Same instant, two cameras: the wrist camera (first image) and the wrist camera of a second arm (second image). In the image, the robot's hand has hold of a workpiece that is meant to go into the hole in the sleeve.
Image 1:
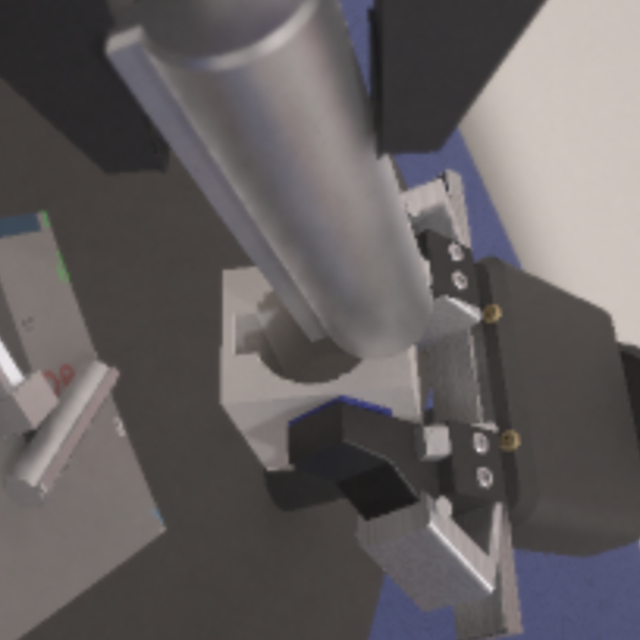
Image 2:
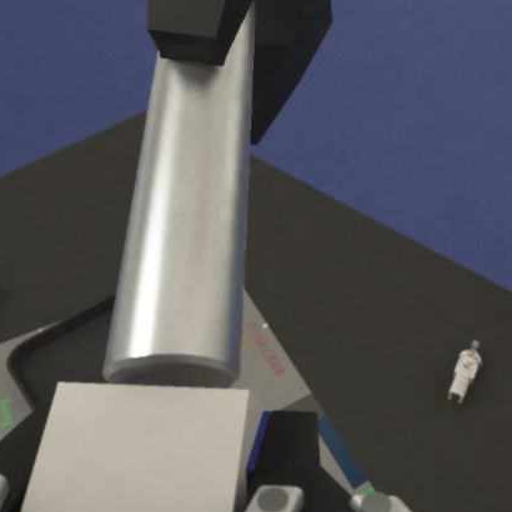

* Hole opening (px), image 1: [312, 325]
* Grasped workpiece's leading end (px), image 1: [378, 308]
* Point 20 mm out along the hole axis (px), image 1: [295, 277]
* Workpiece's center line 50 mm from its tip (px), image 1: [325, 196]
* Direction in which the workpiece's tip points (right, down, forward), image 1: [0.17, 0.41, 0.90]
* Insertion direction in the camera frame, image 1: [0.11, 0.52, 0.85]
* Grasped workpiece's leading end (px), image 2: [172, 381]
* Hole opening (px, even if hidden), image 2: [187, 407]
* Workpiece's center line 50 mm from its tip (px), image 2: [196, 156]
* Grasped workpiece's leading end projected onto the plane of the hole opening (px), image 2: [170, 392]
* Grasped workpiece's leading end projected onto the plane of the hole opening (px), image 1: [379, 312]
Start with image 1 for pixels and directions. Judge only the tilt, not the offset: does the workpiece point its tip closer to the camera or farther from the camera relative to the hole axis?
Farther
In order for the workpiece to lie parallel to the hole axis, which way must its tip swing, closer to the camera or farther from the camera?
Closer
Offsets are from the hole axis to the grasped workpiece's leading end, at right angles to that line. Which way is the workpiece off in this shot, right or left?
It's off to the right.
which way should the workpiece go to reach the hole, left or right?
left
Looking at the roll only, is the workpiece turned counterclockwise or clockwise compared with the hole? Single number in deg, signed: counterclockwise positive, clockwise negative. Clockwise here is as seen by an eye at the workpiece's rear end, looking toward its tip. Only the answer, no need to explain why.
10.4
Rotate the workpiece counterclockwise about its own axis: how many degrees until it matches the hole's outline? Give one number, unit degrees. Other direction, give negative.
-10.4
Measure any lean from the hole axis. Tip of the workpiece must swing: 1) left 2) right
1
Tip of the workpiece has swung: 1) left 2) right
2
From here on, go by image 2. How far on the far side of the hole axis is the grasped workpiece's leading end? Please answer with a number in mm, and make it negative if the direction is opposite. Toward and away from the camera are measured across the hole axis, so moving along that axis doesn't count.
-14
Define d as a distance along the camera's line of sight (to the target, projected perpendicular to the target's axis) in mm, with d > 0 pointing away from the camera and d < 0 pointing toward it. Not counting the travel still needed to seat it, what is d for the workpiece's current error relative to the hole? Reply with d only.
-14
